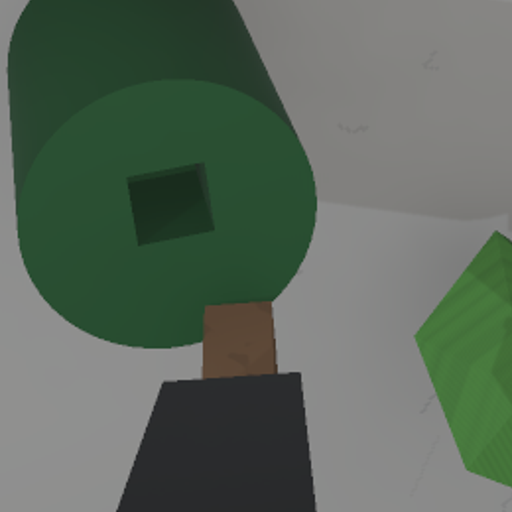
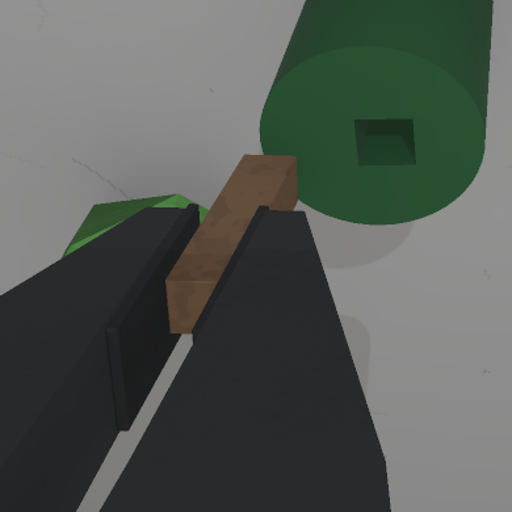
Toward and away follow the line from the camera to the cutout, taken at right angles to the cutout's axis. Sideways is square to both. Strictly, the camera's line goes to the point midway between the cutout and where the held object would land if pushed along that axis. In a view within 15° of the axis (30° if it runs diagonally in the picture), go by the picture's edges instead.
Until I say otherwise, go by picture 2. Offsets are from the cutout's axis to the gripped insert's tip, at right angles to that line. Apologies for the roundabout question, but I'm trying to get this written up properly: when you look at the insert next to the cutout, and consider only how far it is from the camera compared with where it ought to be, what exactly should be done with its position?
Move it closer to the camera
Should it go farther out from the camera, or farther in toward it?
Farther in toward the camera, 9.7 mm.
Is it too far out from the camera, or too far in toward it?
Too far out from the camera, 9.7 mm.
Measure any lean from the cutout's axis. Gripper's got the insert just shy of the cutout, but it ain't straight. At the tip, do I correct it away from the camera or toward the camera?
Toward
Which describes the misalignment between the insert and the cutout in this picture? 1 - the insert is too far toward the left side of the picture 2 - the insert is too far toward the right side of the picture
1
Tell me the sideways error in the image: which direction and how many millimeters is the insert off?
Left, 13.8 mm
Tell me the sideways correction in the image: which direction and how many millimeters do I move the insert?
Right, 13.8 mm
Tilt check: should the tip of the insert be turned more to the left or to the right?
left
